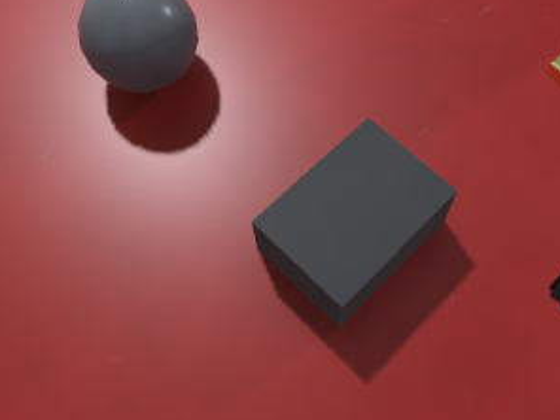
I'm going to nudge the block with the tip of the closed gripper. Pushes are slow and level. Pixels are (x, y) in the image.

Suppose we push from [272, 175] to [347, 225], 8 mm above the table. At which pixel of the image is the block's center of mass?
[353, 221]

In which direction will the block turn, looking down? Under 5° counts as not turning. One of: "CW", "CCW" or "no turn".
no turn
